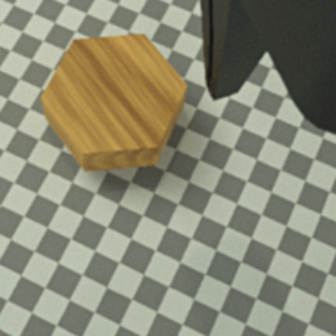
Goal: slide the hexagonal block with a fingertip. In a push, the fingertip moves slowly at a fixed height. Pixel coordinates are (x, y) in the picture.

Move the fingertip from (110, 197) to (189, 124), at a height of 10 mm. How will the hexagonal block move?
It slides, and turns counterclockwise by about 30° (seen from above).
